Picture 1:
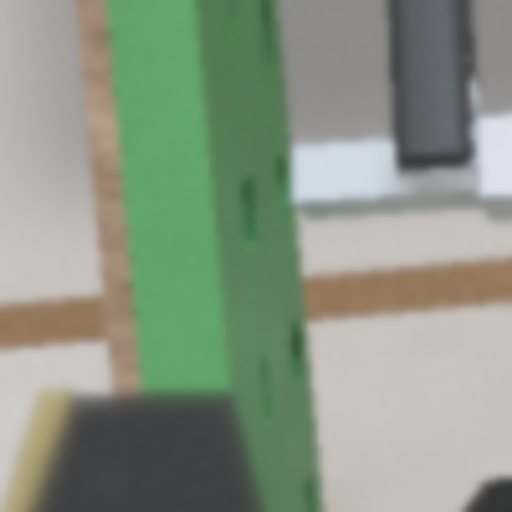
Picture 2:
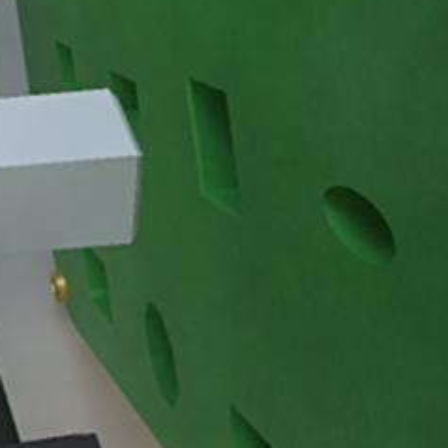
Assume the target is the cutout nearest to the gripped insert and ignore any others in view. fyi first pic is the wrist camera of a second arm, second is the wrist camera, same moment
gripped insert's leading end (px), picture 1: (298, 184)
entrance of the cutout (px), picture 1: (250, 212)
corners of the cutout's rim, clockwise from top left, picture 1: (240, 184), (253, 176), (259, 239), (246, 249)
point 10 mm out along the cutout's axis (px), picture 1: (305, 208)
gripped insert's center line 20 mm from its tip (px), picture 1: (408, 176)
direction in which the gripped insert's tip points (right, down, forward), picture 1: [-0.99, 0.08, 0.14]
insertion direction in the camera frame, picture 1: [-0.99, 0.09, 0.08]
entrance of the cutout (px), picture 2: (212, 145)
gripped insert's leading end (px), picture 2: (126, 164)
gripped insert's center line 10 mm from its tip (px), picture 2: (17, 173)
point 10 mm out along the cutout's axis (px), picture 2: (106, 161)
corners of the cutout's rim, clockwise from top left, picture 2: (186, 78), (225, 94), (241, 218), (201, 192)
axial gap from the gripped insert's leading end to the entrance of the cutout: 9.2 mm
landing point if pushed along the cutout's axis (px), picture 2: (227, 149)
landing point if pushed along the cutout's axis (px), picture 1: (247, 188)
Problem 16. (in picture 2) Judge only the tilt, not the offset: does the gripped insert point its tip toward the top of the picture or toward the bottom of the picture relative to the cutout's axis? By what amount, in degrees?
down, 4 degrees
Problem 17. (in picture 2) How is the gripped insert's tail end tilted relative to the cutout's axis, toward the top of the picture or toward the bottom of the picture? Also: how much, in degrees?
up, 4 degrees
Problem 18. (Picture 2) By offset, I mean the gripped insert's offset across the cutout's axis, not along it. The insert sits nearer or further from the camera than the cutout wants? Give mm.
Nearer, 4.4 mm.
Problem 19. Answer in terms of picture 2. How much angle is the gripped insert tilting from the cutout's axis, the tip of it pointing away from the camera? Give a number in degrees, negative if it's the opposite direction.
+1
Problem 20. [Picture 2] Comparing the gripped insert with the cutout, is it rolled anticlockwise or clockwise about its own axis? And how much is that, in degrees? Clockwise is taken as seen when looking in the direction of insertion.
clockwise, 27 degrees
